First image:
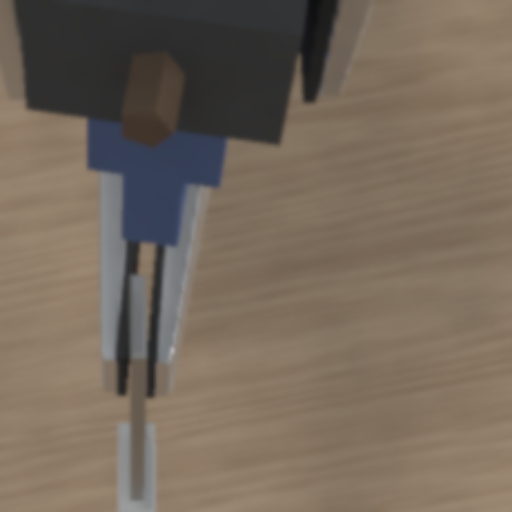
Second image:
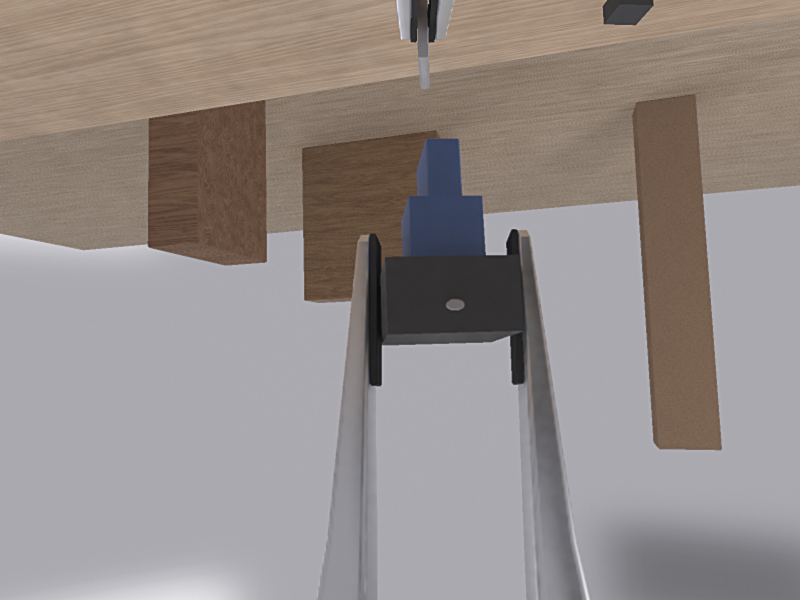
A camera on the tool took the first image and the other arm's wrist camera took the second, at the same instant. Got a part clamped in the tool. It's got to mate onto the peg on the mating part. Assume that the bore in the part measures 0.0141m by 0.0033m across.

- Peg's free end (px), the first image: [138, 313]
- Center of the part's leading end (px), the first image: [159, 182]
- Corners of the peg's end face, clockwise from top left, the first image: [133, 275], [142, 275], [143, 352], [134, 352]
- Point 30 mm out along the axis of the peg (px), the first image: [139, 168]
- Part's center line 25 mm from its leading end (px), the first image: [171, 26]
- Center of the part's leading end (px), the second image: [436, 155]
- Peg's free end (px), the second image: [424, 75]
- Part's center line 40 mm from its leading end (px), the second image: [445, 338]
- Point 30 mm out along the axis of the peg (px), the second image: [426, 199]
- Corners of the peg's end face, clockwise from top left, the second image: [420, 61], [425, 61], [427, 88], [422, 88]
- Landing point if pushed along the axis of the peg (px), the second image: [434, 64]
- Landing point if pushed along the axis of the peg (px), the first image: [156, 284]
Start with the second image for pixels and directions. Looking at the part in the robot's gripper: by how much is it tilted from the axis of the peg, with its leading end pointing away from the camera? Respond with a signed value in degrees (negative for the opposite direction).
0
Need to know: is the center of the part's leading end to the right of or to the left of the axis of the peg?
Right
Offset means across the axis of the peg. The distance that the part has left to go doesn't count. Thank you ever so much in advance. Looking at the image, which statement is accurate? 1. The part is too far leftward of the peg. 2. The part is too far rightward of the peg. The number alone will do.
2
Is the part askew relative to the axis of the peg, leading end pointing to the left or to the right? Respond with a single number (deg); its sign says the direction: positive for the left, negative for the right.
1
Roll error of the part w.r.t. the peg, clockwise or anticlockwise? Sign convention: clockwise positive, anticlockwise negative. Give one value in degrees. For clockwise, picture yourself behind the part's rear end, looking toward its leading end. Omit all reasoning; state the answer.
9
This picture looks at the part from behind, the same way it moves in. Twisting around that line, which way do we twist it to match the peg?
Counterclockwise.
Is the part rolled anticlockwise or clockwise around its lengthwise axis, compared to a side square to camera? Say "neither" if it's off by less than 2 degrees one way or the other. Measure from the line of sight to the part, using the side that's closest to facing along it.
Clockwise
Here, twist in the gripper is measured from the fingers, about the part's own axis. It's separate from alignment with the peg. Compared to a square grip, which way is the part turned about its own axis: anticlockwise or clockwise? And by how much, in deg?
Clockwise, 9 degrees
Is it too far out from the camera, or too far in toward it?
Too far in toward the camera, 4.6 mm.
